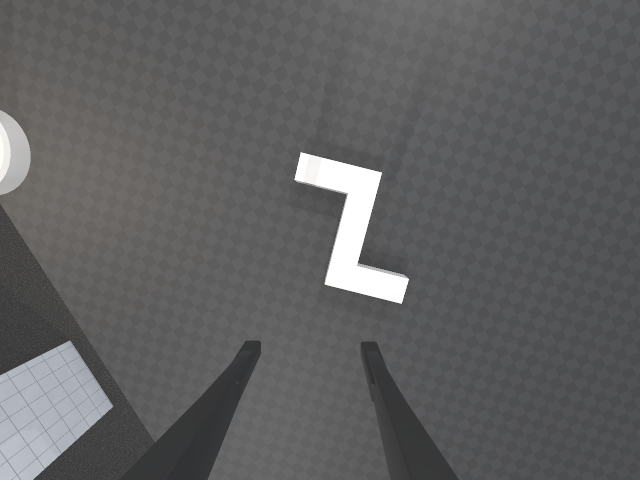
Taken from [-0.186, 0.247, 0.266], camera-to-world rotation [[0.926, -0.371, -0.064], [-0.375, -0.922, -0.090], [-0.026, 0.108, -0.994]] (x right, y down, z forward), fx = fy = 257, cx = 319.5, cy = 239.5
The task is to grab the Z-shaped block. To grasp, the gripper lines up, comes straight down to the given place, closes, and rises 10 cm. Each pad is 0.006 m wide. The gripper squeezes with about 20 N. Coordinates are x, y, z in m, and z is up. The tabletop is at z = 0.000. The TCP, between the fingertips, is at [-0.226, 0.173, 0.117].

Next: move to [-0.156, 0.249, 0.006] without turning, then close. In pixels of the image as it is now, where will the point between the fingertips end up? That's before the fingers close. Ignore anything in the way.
[353, 198]

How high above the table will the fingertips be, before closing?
0.006 m

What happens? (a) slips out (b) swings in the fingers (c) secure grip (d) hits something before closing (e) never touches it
c

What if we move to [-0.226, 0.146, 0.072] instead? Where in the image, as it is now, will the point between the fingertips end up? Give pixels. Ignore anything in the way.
[327, 349]

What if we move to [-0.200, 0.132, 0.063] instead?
[363, 347]

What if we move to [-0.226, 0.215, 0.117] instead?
[284, 287]

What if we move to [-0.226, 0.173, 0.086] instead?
[313, 325]
